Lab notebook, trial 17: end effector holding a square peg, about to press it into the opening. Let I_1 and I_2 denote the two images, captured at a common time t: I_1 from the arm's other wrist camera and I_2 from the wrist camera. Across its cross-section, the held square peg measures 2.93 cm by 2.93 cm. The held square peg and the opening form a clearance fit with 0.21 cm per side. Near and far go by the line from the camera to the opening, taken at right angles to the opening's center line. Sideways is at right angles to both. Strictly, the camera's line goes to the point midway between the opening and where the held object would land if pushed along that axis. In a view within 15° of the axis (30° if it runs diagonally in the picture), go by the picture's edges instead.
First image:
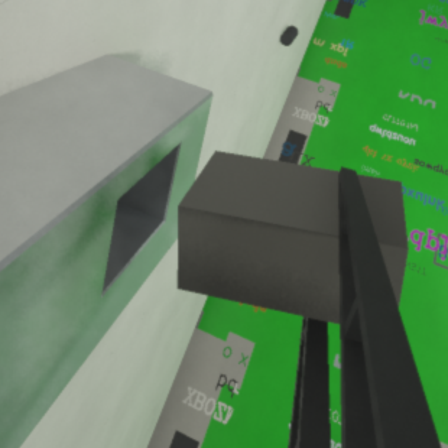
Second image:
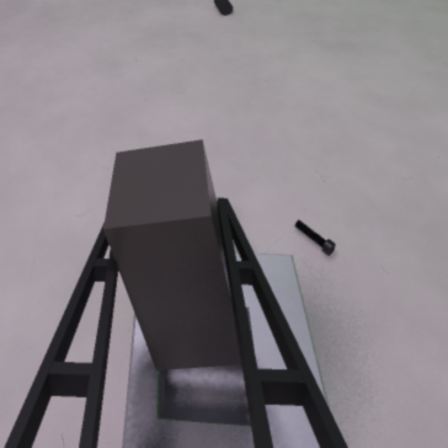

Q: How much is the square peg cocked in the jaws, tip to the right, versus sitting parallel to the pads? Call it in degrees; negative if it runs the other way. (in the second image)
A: +11
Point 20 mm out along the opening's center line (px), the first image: (200, 235)
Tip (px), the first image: (197, 214)
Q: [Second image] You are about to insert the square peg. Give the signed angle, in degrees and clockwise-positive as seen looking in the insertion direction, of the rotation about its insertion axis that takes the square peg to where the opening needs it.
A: +2°
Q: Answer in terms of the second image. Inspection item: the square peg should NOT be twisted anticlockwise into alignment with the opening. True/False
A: True
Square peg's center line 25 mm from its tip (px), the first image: (272, 228)
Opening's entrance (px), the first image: (145, 212)
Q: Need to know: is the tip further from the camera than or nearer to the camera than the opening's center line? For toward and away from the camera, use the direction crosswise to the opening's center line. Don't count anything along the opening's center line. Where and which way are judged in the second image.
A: Further
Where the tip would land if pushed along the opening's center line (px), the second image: (198, 342)
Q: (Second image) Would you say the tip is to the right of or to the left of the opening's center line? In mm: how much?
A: 3 mm left
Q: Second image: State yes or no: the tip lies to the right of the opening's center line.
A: No
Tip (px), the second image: (197, 318)
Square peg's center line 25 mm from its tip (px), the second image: (183, 270)
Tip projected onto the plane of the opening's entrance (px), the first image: (154, 196)
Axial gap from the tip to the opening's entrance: 16 mm
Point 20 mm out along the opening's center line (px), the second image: (206, 327)
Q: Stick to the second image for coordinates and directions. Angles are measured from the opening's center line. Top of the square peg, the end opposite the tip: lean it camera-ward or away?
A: Camera-ward
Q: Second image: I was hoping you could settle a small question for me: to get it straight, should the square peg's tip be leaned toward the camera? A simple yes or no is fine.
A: No
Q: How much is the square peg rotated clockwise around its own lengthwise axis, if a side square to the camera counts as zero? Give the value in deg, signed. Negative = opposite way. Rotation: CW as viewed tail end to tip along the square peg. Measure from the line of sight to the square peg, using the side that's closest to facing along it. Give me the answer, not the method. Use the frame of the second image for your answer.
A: +14
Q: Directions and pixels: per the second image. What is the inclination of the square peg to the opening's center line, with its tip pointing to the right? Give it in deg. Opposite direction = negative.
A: +10
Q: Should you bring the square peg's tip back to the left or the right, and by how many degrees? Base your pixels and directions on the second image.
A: The left, 10°
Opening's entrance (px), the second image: (206, 358)
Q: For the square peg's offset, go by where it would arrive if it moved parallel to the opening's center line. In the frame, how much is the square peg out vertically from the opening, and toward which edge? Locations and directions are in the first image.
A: 5 mm, toward the top edge
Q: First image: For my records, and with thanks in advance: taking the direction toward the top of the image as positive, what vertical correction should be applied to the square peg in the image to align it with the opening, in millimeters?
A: -5 mm
